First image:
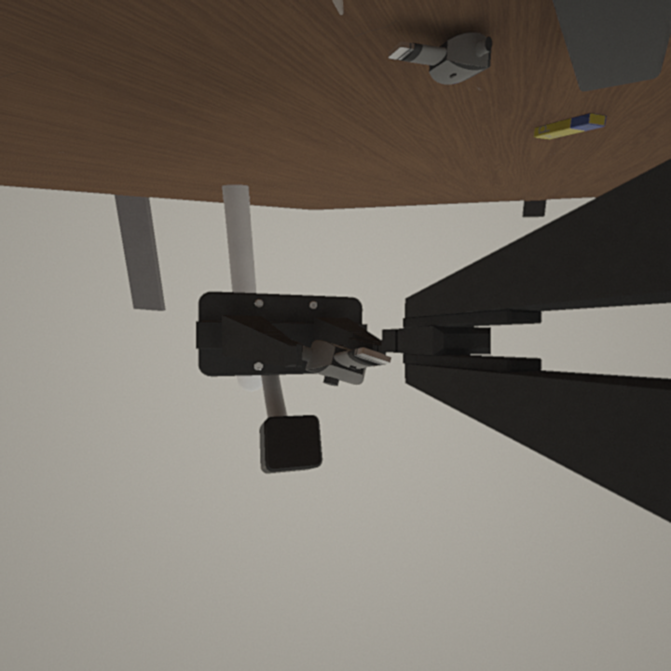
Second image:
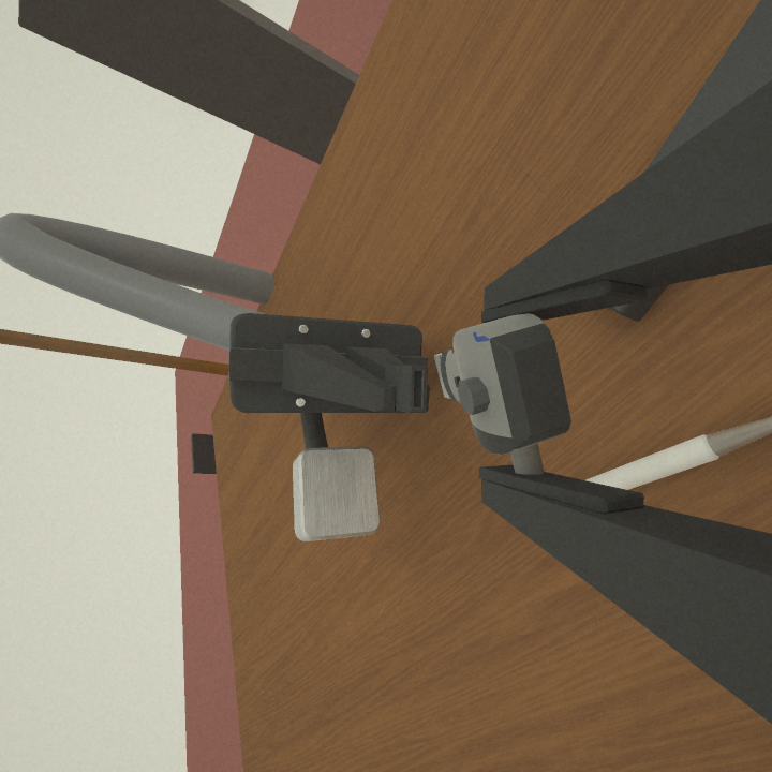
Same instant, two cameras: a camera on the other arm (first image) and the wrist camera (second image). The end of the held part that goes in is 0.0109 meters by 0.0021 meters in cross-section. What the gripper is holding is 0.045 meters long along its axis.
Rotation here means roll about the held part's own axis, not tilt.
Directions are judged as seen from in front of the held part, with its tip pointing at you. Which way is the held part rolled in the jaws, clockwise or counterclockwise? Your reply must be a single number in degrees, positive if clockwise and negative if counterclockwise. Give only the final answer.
17.0
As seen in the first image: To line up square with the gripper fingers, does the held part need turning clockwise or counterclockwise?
Counterclockwise
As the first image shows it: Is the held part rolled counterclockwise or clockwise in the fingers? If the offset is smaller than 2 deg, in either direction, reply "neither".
Clockwise
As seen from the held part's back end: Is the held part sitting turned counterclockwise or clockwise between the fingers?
Counterclockwise
